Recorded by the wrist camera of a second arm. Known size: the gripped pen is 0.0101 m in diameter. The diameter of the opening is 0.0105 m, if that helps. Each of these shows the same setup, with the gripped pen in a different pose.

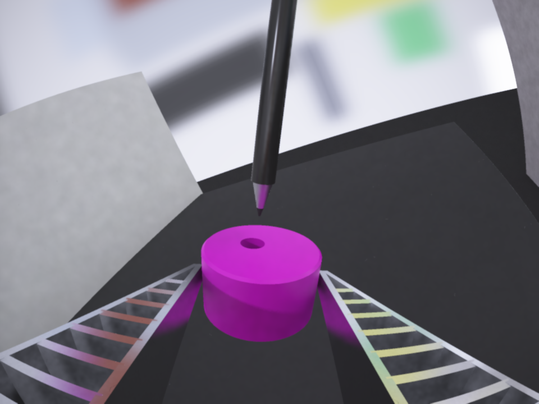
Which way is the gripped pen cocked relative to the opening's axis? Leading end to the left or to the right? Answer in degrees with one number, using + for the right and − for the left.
-2

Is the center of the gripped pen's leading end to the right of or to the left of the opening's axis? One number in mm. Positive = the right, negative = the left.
2.2

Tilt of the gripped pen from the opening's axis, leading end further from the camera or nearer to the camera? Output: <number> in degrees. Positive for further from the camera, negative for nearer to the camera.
2
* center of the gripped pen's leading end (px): (259,215)

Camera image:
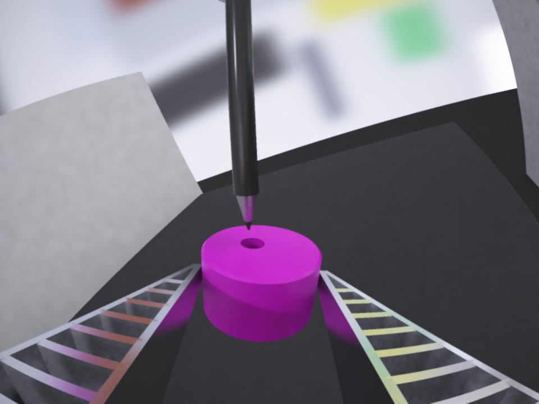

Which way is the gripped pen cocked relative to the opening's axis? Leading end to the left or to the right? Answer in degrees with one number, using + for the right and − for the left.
6

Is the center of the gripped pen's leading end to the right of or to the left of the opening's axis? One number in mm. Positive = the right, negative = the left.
-1.9

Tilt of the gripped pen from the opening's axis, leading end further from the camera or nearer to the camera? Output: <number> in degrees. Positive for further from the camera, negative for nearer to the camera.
-2
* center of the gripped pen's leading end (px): (248,229)

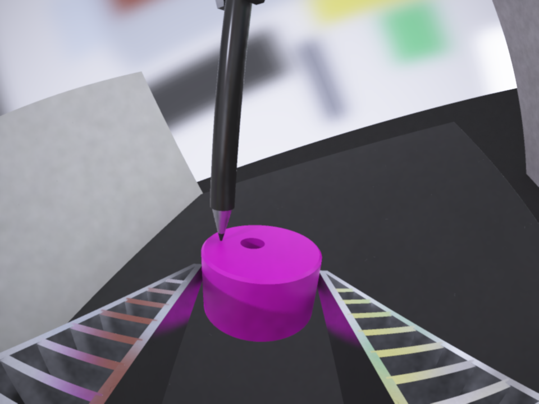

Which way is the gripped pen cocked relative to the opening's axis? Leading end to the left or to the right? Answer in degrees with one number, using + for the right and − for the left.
-1

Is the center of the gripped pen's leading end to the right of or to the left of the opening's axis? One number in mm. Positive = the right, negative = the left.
-13.5

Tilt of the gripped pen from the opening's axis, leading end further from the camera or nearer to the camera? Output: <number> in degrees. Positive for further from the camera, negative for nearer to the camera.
2
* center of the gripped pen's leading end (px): (221,240)

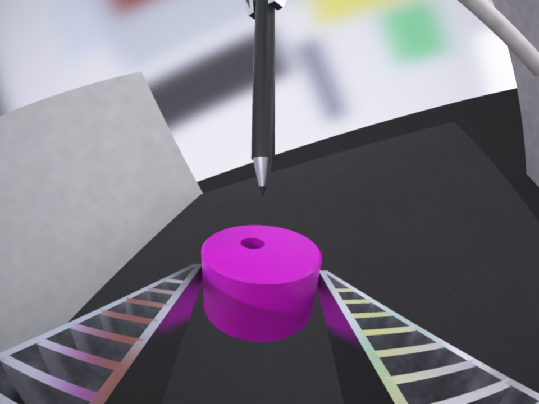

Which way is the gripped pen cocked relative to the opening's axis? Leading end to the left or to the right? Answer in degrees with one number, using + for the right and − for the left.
3

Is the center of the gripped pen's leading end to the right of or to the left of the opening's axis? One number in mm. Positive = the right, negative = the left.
3.0

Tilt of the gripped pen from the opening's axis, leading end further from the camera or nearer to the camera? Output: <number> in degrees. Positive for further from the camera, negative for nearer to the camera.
-22
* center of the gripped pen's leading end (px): (262,196)

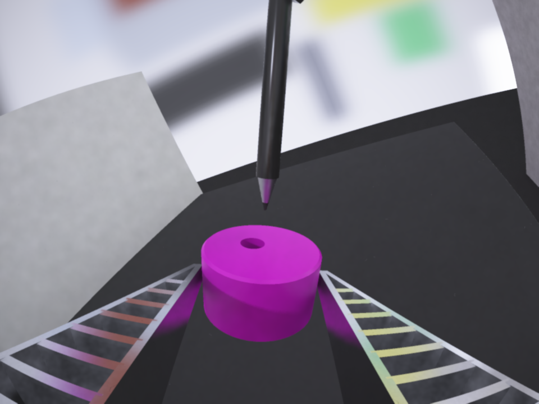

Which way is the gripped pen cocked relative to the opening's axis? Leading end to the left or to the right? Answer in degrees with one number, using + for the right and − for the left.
0

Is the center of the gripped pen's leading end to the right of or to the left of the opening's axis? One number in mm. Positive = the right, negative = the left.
4.5

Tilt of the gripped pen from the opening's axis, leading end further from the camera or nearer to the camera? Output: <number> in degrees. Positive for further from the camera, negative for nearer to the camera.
0
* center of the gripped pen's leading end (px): (265,210)

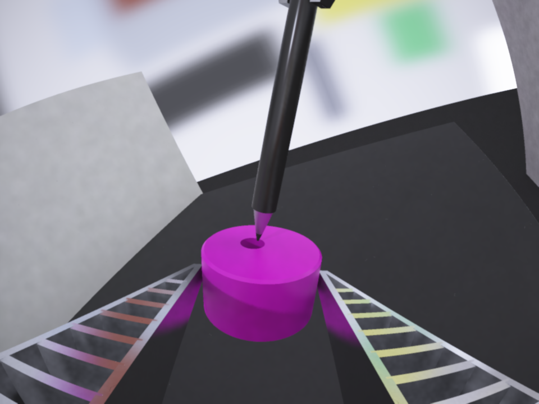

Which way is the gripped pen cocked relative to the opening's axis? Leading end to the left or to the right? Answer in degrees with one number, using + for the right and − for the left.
-6

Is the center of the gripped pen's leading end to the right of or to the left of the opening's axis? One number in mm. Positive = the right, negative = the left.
2.1

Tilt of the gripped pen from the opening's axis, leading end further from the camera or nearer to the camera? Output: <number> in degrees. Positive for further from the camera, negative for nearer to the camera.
6
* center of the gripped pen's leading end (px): (257,240)

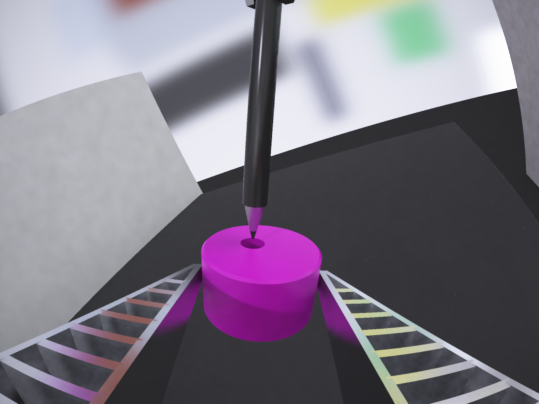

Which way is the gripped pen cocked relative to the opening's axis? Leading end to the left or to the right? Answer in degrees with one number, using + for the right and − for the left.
0

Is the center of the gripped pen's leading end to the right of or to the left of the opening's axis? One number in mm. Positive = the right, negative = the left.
0.0

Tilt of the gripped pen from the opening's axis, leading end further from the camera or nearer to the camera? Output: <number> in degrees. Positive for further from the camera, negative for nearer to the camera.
0
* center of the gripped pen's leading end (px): (252,238)
